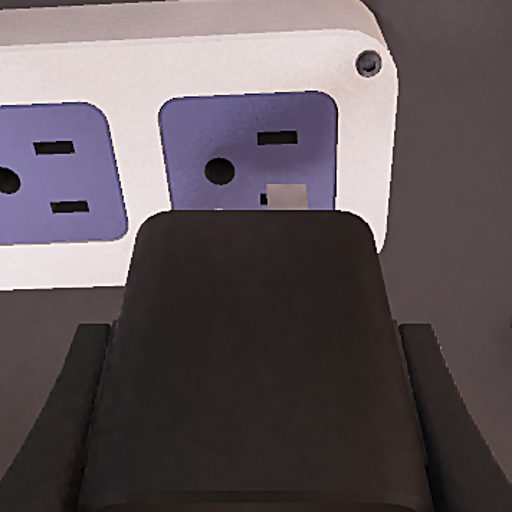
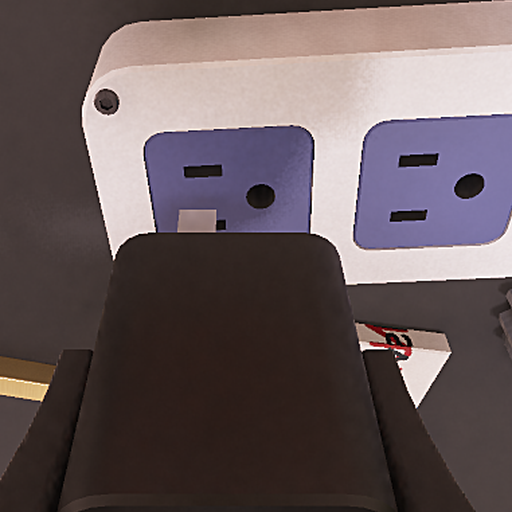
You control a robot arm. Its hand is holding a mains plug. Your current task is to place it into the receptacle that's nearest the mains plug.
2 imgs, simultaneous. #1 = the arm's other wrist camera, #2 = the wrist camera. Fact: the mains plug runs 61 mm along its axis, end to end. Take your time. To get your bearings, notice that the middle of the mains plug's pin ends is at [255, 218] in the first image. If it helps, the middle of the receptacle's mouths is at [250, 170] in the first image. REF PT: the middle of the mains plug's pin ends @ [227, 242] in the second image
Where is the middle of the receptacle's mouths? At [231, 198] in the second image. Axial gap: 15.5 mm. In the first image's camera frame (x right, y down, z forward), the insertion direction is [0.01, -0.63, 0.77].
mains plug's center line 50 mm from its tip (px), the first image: [255, 470]
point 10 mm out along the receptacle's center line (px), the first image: [250, 197]
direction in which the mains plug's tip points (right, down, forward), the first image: [0.00, -0.67, 0.74]
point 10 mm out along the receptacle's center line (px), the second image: [232, 228]
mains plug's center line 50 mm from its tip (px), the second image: [227, 477]
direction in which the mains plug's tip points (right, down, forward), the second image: [0.00, -0.67, 0.74]
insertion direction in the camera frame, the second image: [-0.01, -0.70, 0.71]
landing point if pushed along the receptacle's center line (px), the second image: [226, 195]
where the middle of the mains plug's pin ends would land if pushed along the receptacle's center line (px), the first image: [255, 173]

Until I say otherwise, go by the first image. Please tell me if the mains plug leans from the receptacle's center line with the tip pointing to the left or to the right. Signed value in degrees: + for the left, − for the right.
+1

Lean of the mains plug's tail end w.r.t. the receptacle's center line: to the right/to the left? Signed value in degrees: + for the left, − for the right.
-1

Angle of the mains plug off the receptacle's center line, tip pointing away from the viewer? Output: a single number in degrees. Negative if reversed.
-3

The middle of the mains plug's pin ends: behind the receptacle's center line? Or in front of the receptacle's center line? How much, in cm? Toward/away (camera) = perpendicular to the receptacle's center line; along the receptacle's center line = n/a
behind, 0.07 cm

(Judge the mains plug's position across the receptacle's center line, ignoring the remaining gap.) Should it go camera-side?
Yes.

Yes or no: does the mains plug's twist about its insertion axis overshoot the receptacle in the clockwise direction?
Yes

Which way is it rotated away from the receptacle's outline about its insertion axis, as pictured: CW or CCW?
CW
